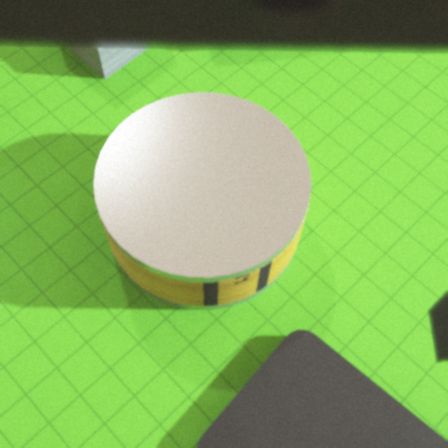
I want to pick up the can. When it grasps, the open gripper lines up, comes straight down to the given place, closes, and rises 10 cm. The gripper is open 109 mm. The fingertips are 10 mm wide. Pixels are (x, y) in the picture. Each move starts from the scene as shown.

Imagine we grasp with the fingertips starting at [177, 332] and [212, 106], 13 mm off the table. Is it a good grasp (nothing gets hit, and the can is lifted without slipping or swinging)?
Yes.

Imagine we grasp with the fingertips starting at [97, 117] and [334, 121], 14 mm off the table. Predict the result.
A finger catches its edge, and pushes it aside.

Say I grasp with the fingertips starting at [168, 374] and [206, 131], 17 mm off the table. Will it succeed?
No

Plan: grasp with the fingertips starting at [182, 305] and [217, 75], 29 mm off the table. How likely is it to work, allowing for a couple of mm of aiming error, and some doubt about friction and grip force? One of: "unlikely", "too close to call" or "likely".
likely
